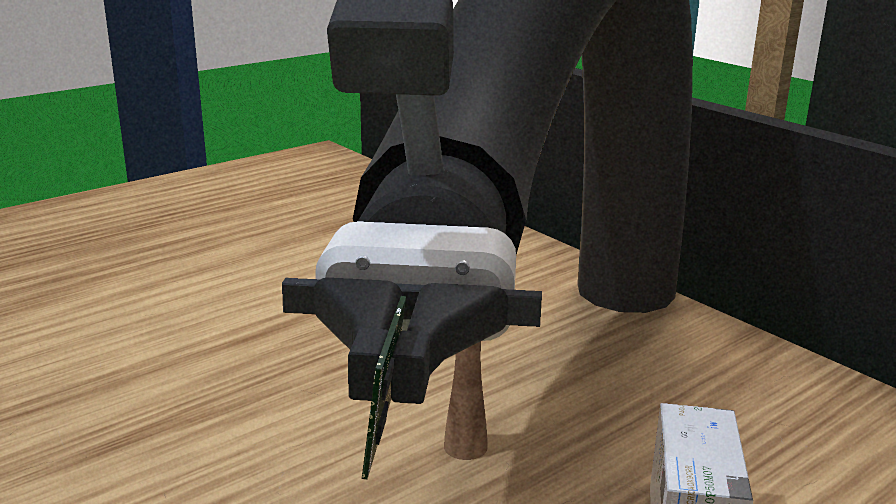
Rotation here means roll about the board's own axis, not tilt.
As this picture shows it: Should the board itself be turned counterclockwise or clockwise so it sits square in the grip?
counterclockwise

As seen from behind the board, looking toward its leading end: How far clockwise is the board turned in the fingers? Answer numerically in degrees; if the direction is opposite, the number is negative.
-7

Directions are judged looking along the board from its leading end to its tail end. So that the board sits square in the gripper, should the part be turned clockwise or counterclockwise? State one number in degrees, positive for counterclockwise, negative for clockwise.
7
